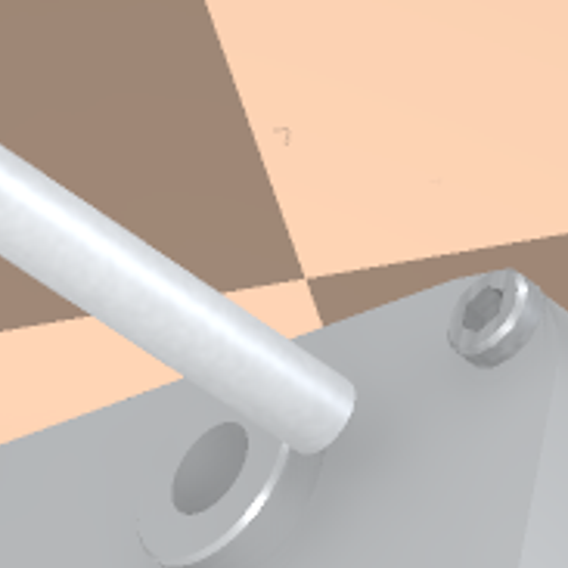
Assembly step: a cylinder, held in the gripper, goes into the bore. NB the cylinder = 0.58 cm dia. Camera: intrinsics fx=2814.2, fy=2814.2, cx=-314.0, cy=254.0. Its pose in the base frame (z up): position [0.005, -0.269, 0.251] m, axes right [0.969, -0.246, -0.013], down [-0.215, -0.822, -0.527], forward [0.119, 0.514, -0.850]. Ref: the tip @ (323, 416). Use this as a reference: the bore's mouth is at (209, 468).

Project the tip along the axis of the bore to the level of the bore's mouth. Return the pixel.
(334, 424)

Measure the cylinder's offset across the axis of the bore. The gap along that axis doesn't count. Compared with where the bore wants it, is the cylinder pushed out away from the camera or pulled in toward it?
Pulled in

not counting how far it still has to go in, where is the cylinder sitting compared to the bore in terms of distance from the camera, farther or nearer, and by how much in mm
nearer, 10 mm

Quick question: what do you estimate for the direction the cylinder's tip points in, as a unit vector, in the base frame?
[0.71, -0.46, -0.54]

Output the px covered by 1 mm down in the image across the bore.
14.4

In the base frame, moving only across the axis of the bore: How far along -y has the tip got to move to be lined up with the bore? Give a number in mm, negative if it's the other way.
-4

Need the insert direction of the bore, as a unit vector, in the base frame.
[0.69, -0.44, -0.58]

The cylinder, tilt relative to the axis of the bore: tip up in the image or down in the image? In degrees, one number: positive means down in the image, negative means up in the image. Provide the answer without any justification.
-1.1

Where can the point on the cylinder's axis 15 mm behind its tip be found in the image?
(152, 302)

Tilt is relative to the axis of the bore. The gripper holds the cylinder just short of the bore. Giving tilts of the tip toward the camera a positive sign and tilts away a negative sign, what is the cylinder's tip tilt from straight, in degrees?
+2.4°

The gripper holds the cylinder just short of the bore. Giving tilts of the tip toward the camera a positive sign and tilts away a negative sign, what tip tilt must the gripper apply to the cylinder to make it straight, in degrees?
-2.4°

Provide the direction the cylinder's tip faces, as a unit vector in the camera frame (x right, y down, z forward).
[0.80, 0.51, 0.30]

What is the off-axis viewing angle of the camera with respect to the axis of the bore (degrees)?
58.7

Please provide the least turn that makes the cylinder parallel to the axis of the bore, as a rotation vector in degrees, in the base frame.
[2, 2, 0]

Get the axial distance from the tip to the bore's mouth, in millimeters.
1
